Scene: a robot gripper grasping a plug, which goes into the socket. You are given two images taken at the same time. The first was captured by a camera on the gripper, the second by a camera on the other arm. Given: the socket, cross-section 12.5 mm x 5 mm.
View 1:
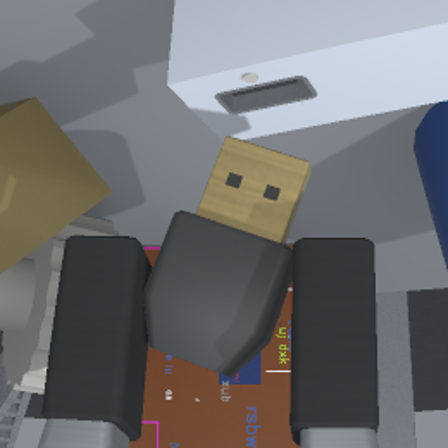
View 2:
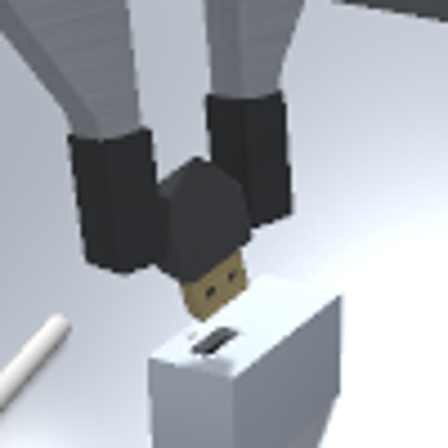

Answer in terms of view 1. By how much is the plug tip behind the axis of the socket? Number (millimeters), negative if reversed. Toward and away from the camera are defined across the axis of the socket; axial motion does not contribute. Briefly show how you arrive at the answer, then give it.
View 1: tip at (269, 153), socket at (265, 95)
View 2: tip at (219, 300), socket at (215, 341)
Let g be the gap along the axis, d the offset away from view 1's camera, and s the offset to the right in view 1
s ≈ 0.5 mm
In view 1 it looks 7.8 mm out along the axis: 0.85 g + 0.52 d = 7.8
In view 2 it looks 7.5 mm out along the axis: 0.9 g - 0.36 d + 0.25 s = 7.5
Solving: g = 8.6 mm, d = 1.0 mm
Answer: 1.0
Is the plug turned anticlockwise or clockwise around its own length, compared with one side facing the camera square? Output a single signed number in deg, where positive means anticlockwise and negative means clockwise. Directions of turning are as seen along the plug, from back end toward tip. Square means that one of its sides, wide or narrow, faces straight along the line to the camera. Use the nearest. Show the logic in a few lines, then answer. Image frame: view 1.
Across its tip, its midline runs from (228, 140) to (311, 166)
Square to the camera, that would run from (227, 137) to (310, 168)
So it's rolled about 11° anticlockwise
Answer: 11
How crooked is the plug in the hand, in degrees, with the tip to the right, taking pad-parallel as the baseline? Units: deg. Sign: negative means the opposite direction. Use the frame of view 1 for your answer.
19
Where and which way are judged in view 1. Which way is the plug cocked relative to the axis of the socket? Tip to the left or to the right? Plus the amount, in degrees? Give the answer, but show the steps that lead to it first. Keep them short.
Tip at (269, 153)
20 mm back along its center line: (217, 292)
If it were straight, that would be at (268, 295)
The difference has a component of 52.7 px to the left
At about 7.85 px/mm, that's 52.7 / 7.85 = 6.7 mm
Its back end leans asin(6.7 / 20) = 20° that way, so its tip points to the right
Answer: right, 20°
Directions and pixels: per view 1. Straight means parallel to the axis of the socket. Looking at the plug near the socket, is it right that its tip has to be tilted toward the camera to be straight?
No
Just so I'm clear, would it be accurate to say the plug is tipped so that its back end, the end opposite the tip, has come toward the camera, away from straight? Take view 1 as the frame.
No
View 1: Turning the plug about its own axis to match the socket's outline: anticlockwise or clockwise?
anticlockwise
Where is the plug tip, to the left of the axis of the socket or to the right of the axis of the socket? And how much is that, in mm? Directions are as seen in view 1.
right, 0.5 mm
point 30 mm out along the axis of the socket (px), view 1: (264, 304)
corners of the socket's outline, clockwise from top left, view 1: (217, 95), (301, 77), (314, 95), (232, 112)
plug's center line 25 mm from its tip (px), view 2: (190, 198)
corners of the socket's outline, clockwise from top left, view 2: (186, 351), (220, 326), (243, 331), (209, 357)
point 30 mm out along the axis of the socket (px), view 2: (211, 191)
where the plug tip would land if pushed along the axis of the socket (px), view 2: (220, 342)
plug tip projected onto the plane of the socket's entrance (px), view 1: (269, 98)
